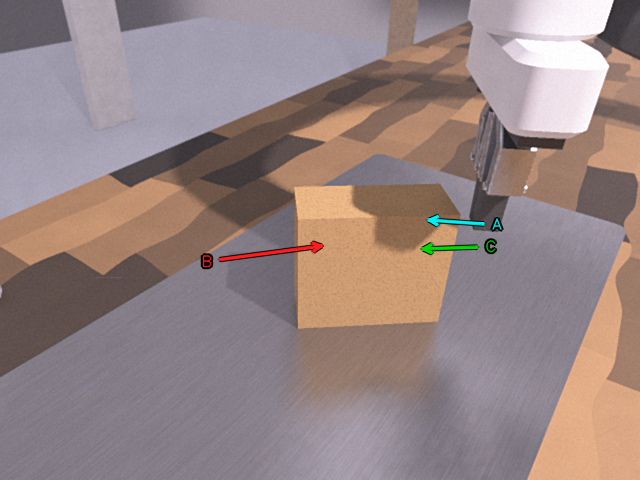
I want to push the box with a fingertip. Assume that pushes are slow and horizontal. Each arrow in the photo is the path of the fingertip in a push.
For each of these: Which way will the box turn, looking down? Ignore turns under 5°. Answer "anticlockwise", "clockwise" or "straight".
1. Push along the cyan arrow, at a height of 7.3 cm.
straight
